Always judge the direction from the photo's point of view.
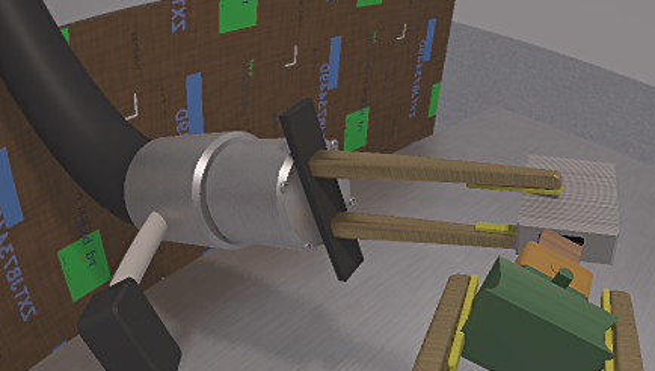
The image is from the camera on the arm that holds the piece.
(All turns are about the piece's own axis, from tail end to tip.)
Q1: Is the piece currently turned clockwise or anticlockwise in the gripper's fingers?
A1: Clockwise
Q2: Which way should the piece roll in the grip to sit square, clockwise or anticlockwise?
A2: Anticlockwise
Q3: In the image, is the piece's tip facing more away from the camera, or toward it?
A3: Away
